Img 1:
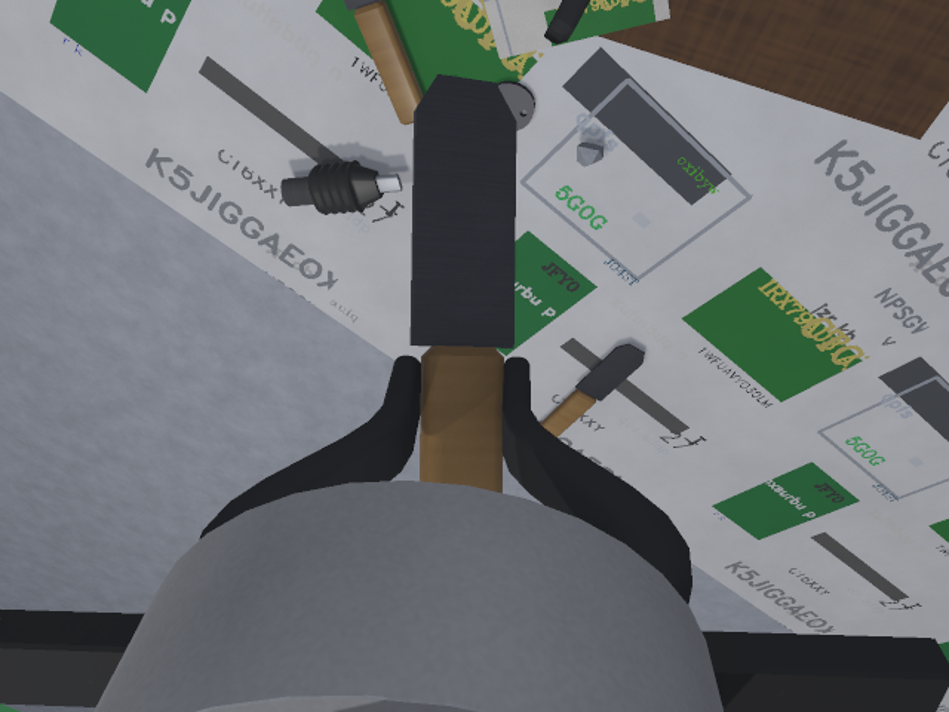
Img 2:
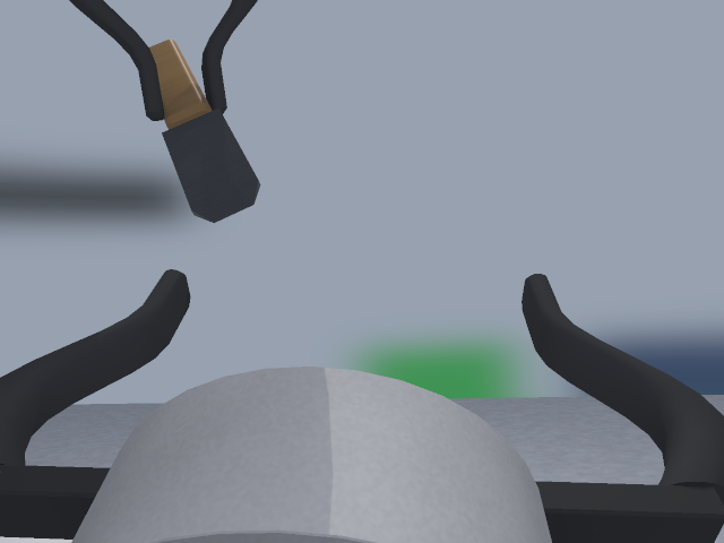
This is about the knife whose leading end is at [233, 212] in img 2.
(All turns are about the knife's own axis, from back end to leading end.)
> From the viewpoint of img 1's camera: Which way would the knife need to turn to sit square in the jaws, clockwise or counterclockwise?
counterclockwise
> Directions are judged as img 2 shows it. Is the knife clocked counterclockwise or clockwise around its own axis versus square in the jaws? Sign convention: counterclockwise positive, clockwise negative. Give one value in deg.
22
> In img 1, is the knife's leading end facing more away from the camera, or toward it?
away
